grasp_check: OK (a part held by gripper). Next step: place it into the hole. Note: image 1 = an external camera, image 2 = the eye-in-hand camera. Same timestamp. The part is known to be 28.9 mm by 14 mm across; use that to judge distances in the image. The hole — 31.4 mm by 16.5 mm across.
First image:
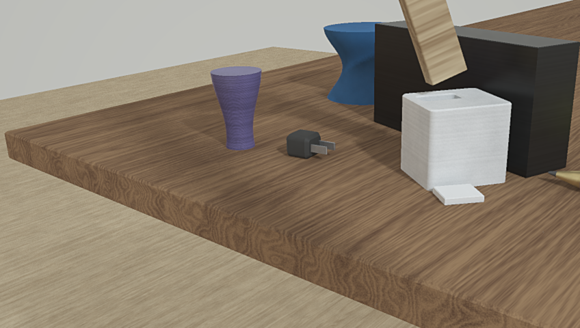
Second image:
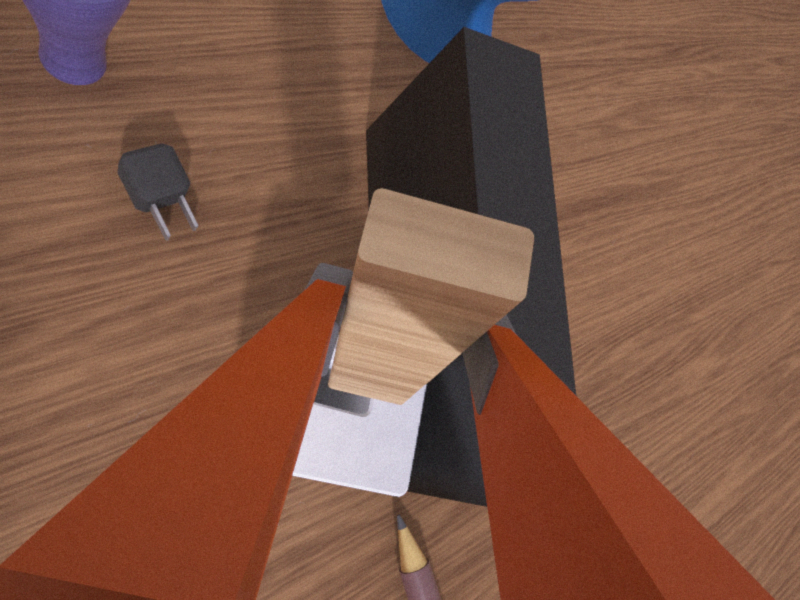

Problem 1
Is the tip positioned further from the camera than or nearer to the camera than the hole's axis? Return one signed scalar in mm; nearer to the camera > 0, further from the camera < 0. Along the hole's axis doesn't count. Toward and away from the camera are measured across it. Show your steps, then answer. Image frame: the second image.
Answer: The second image: tip at (369, 378), hole at (337, 385)
The first image: tip at (446, 75), hole at (439, 96)
Let g be the gap along the axis, d the offset away from the second image's camera, and s the offset downward in the second image
s ≈ -0.5 mm
In the second image it looks 12.3 mm out along the axis: 0.39 g + 0.92 d = 12.3
In the first image it looks 15.8 mm out along the axis: 0.97 g + 0.17 d - 0.15 s = 15.8
Solving: g = 15.0 mm, d = 7.0 mm
Final answer: -7.0

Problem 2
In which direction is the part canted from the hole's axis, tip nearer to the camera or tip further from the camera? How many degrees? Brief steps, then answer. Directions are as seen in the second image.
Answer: Tip at (369, 378)
50 mm back along its center line: (389, 345)
If it were straight, that would be at (444, 365)
The difference has a component of 45.3 px nearer to the camera
At about 2.94 px/mm, that's 45.3 / 2.94 = 15.4 mm
Its back end leans asin(15.4 / 50) = 18° that way, so its tip points further from the camera
Final answer: Further, 18°

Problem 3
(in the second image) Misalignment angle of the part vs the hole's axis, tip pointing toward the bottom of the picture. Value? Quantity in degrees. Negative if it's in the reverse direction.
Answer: 9

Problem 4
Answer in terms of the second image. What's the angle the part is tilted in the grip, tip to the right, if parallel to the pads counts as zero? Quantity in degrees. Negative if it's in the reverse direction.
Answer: 0

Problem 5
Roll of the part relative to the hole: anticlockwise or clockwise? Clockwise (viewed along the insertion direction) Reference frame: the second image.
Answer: Clockwise

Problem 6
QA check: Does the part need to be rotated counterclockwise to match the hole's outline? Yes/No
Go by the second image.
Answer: Yes
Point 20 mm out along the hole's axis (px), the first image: (440, 70)
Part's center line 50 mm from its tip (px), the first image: (426, 12)
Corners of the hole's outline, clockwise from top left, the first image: (415, 96), (454, 92), (464, 97), (424, 101)
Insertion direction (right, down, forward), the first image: [0.03, 0.94, 0.33]
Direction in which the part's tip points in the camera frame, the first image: [0.38, 0.86, 0.35]
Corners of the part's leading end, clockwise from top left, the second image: (336, 351), (411, 369), (403, 406), (327, 387)
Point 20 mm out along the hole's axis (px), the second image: (358, 381)
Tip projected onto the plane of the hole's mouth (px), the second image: (353, 381)
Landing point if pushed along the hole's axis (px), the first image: (445, 95)
